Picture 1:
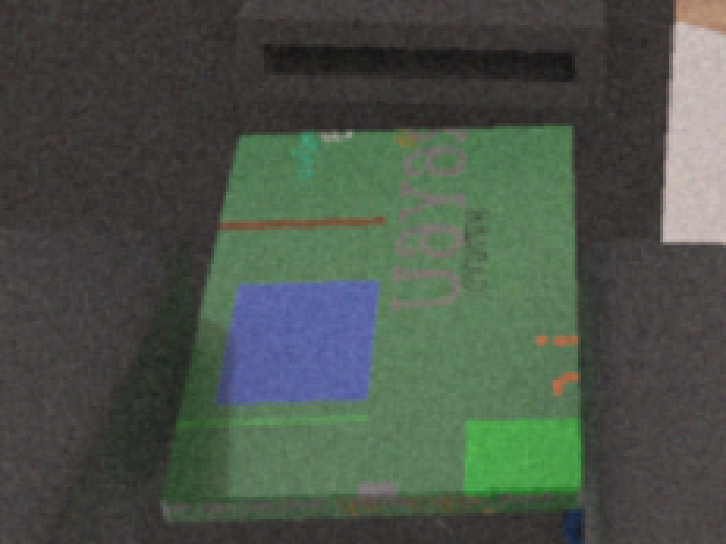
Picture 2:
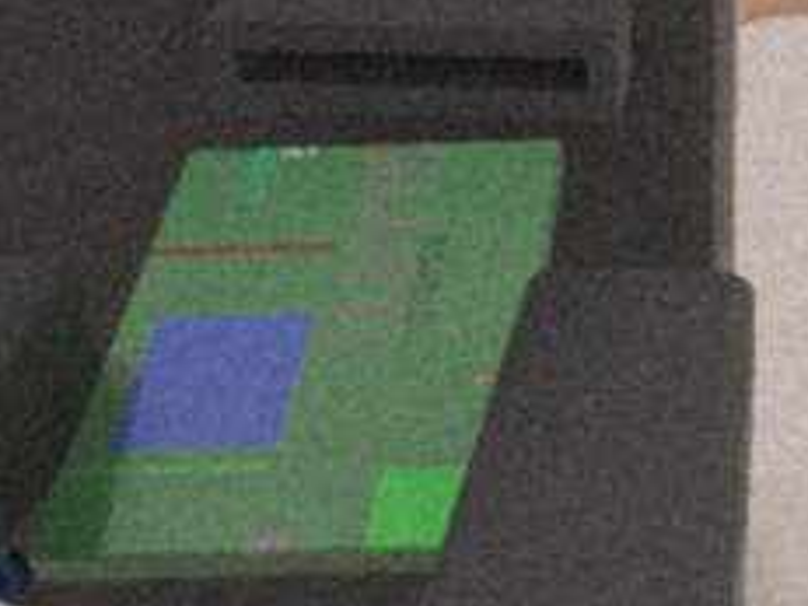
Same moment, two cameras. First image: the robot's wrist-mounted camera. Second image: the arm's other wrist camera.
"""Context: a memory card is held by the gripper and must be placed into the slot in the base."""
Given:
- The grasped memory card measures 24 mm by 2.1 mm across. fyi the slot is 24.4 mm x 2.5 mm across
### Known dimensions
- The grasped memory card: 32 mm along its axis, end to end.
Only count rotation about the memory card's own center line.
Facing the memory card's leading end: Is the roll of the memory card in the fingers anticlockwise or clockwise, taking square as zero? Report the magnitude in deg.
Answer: 4° clockwise
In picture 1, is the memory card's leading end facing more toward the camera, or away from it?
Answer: away
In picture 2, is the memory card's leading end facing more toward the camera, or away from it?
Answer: away
